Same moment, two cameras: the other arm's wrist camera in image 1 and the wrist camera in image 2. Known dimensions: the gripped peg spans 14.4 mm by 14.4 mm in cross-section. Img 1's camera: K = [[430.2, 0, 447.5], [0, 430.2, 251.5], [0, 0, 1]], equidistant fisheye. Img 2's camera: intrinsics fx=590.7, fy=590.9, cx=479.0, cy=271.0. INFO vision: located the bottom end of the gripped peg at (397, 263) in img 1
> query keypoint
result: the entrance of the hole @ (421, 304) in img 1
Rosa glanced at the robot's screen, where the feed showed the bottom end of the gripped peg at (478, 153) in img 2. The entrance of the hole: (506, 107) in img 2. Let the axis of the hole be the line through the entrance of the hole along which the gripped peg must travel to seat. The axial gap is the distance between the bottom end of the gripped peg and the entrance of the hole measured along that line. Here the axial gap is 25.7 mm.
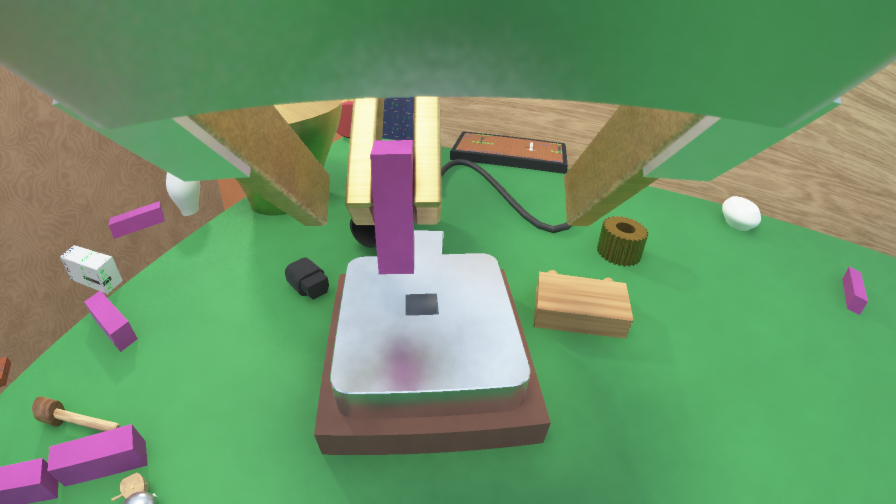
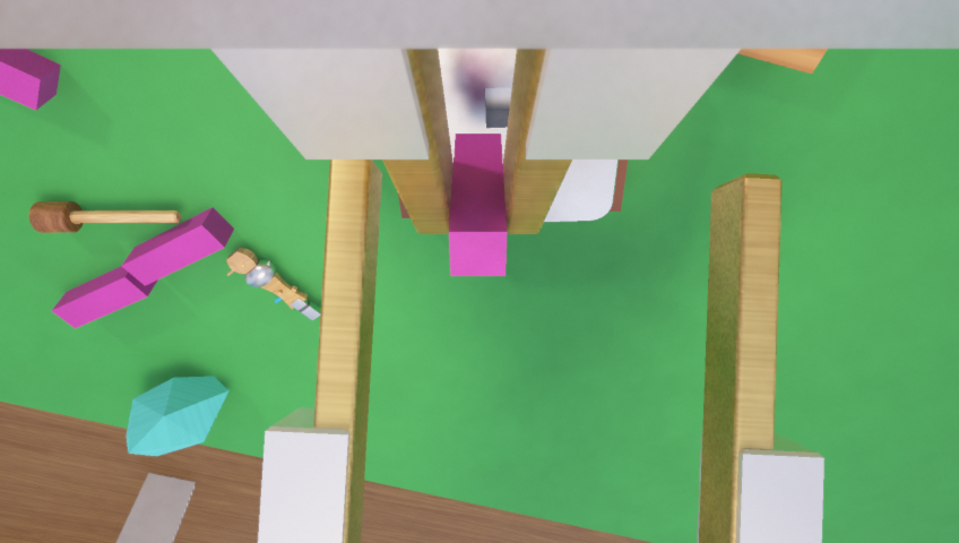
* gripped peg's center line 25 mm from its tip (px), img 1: (394, 211)
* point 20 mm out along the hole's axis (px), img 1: (421, 269)
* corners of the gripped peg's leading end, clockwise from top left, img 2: (455, 133), (501, 133), (500, 173), (456, 173)
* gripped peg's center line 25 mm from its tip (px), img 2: (478, 197)
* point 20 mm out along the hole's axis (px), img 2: (508, 135)
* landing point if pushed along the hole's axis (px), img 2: (478, 117)
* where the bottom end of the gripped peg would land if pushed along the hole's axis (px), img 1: (399, 309)
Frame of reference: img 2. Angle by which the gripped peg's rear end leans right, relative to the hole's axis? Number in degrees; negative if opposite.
0
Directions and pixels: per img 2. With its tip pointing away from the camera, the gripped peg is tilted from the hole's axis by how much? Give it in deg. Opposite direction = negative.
0
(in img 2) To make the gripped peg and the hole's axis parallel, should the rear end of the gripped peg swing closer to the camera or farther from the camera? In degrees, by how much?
0°
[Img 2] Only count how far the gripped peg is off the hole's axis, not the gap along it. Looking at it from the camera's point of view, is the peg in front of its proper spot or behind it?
behind
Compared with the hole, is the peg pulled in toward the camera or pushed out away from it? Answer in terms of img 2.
Pushed out
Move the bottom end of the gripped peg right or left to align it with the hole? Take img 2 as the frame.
right
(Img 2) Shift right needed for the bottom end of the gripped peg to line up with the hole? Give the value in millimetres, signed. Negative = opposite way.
+10
